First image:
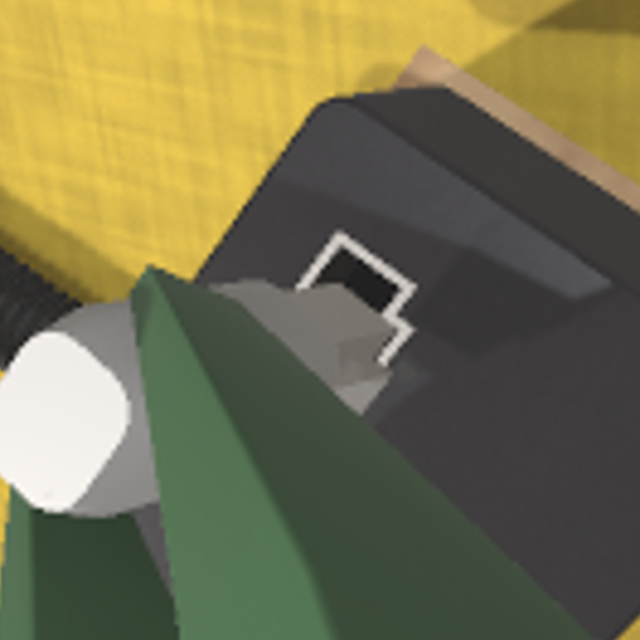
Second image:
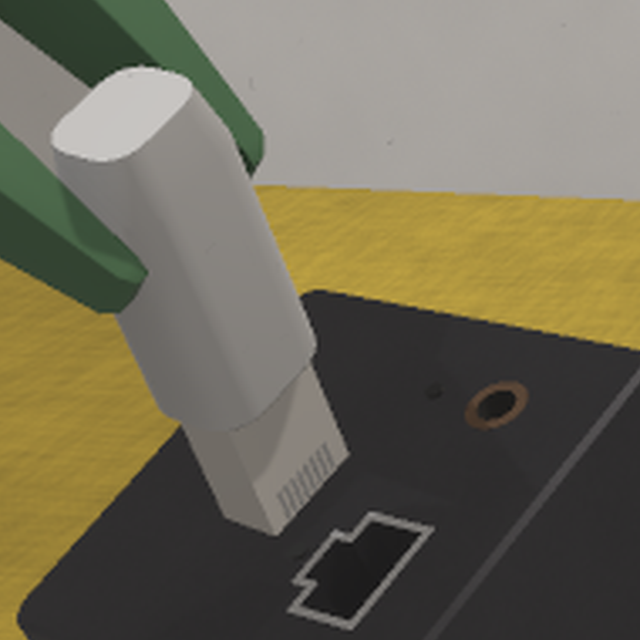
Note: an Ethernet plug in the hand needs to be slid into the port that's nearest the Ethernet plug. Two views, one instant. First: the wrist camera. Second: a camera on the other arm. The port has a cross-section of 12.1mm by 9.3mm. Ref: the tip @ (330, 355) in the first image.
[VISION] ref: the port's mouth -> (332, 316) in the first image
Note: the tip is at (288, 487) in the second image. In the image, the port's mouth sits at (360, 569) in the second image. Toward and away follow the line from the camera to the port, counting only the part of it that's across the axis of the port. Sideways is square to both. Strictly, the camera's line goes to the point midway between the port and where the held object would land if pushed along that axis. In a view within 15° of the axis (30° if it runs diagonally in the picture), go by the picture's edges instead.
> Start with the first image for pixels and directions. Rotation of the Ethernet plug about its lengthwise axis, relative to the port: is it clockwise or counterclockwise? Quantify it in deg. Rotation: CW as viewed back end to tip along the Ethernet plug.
0°
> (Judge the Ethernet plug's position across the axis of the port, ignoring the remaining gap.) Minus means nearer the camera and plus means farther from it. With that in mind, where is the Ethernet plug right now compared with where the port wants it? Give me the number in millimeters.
-2 mm
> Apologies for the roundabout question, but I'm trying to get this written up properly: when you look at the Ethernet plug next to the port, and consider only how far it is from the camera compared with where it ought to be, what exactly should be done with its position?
Move it farther from the camera
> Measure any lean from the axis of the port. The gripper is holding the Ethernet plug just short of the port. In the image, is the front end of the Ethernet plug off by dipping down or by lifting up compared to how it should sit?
down
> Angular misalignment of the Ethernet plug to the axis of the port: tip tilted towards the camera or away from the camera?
towards
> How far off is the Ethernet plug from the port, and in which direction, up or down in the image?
3 mm down
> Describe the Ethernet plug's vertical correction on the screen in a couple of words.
Move it up
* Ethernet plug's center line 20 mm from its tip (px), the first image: (225, 380)
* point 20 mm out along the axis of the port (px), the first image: (261, 348)
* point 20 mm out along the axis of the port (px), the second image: (275, 423)
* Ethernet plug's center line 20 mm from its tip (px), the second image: (220, 336)
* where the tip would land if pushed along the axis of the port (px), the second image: (333, 564)
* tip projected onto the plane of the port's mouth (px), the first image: (365, 337)
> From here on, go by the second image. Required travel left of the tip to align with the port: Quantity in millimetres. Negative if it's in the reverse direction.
-2
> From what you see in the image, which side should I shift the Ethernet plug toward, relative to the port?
The right
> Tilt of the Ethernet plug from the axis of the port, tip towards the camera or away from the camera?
away
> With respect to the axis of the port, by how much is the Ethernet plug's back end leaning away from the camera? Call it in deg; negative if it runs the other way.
-5
